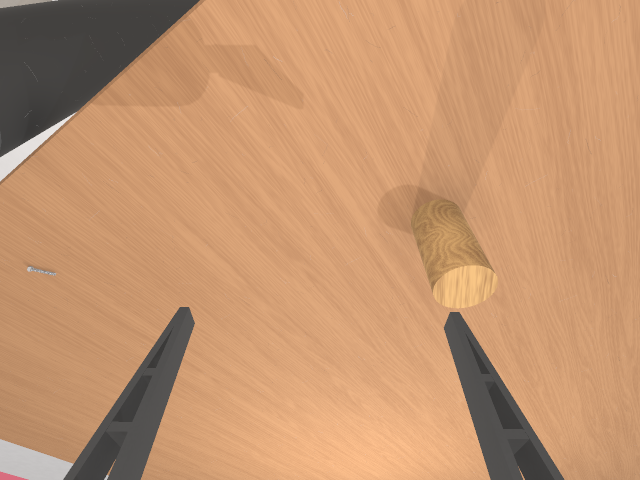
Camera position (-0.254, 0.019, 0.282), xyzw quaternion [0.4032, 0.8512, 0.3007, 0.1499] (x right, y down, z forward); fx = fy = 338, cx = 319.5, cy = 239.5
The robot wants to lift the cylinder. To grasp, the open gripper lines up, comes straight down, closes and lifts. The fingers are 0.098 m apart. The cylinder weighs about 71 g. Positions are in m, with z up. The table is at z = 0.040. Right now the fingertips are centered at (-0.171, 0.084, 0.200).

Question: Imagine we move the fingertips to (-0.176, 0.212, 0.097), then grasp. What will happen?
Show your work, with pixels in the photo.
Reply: Open fingertips: (391, 271) and (520, 274)
Their height above the table: 0.057 m
Way in: clear.
The fingers overlap it by 0.023 m from their tips.
Width at the pads: 0.042 m
Once gripped, the pads press on it about 10° from head-on.
Weight: about 71 g
Center of mass: (448, 250), 0.008 m horizontally from the middle of where it's gripped
The pads can hold that.
Answer: It's held firmly, and lifts cleanly.

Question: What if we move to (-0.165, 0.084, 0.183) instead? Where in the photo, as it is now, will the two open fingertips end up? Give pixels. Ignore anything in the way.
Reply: (197, 291) and (424, 295)
